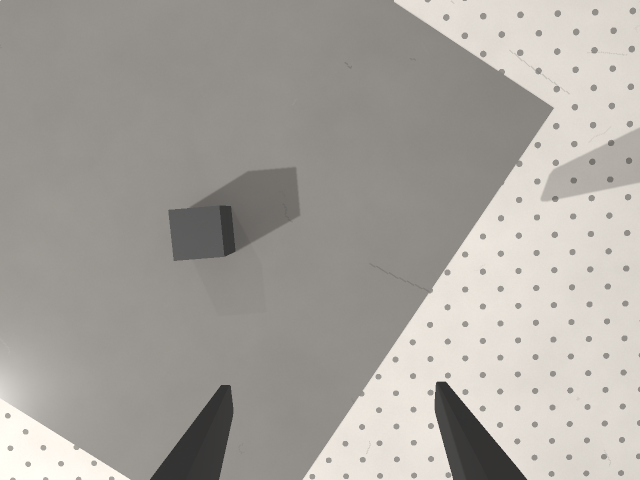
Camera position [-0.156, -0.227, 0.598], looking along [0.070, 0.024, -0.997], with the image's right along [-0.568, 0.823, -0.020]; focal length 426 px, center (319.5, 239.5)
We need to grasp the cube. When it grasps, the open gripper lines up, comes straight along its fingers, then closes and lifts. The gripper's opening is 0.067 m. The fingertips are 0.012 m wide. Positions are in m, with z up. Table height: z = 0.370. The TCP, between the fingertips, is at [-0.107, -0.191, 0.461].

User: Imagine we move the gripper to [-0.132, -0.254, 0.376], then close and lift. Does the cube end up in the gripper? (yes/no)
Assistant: no
